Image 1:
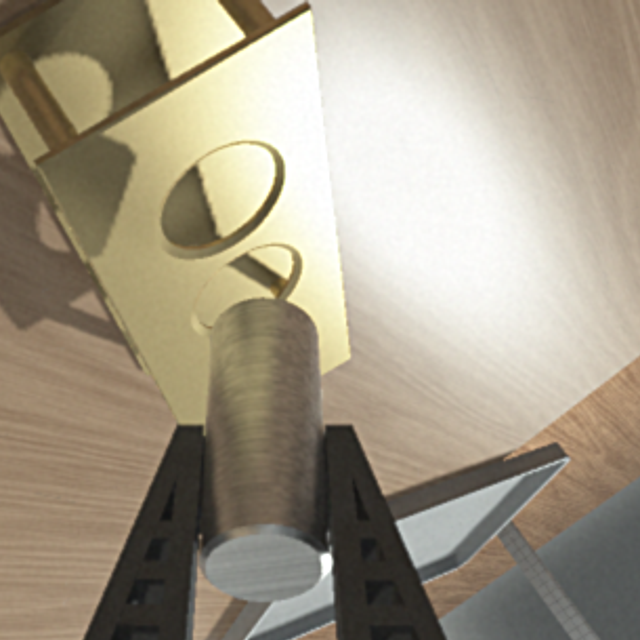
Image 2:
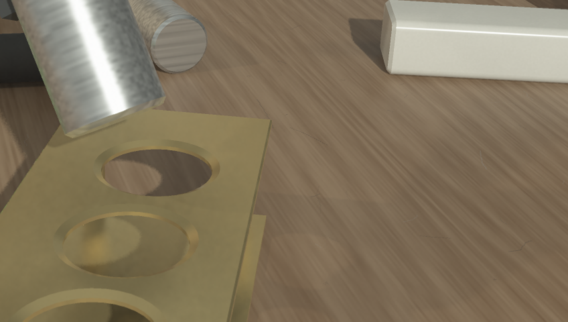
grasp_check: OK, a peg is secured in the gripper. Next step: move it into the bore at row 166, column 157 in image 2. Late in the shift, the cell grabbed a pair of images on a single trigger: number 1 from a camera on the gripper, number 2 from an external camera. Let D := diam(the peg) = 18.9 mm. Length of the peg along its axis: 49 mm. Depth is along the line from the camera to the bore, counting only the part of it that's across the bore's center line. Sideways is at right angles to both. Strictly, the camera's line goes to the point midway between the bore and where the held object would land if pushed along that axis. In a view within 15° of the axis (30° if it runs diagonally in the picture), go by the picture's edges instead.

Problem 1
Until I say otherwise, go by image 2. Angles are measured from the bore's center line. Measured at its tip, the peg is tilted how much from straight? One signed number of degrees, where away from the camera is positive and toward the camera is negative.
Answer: -26°
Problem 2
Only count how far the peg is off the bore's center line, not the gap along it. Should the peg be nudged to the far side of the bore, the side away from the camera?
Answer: Yes
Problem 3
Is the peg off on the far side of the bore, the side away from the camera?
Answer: No
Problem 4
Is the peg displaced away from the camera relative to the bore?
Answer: No
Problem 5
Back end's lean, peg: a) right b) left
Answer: b
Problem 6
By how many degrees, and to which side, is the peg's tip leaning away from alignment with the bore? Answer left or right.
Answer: 21 degrees, right
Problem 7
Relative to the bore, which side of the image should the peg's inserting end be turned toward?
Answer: Left
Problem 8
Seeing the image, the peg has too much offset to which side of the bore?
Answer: The left
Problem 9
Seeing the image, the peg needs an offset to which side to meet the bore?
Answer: The right
